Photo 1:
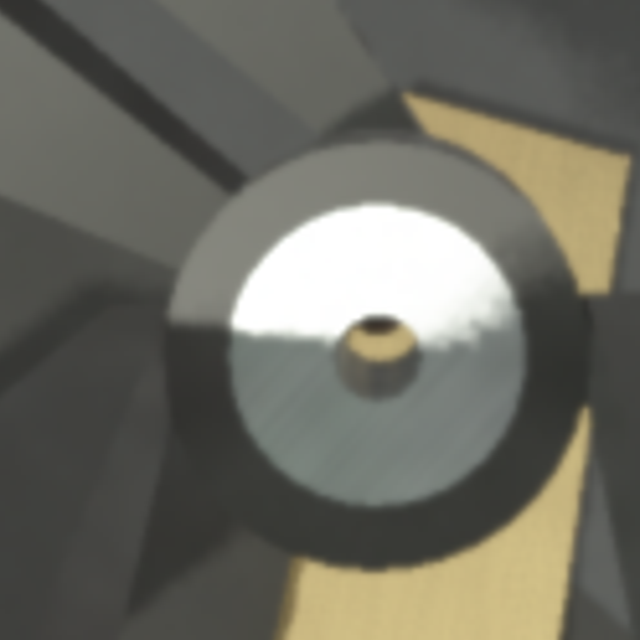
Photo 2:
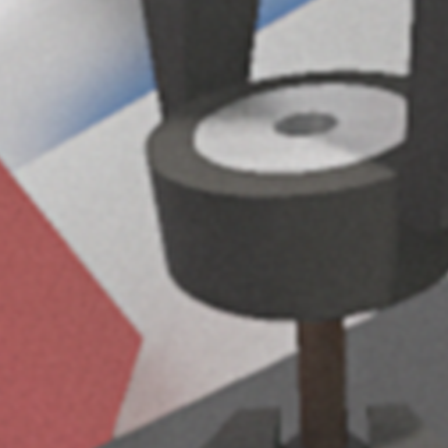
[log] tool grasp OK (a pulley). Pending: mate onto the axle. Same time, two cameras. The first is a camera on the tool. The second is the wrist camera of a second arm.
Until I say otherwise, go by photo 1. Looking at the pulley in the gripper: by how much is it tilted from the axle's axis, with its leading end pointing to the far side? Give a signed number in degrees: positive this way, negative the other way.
5
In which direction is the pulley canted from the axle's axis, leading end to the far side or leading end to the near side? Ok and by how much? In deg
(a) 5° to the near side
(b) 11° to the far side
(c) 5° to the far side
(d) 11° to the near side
c
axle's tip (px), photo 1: (377, 309)
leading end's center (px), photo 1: (381, 320)
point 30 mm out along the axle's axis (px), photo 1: (368, 401)
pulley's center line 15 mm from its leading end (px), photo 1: (378, 350)
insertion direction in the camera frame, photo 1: [-0.02, -0.07, 1.00]
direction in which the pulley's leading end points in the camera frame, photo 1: [-0.03, 0.02, 1.00]
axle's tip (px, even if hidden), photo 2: (318, 257)
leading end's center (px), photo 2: (319, 242)
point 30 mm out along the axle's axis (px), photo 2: (311, 49)
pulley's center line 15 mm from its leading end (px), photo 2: (307, 144)
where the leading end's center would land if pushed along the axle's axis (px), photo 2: (319, 255)
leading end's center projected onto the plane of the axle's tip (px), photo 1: (381, 314)
